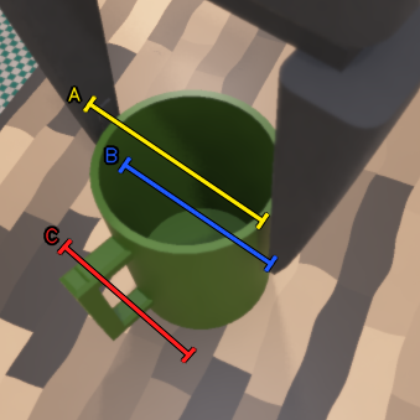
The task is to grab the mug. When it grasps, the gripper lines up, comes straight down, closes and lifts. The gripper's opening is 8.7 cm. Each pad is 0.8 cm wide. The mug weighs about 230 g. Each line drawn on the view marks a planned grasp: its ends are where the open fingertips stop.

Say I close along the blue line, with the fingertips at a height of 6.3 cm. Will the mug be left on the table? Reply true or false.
false
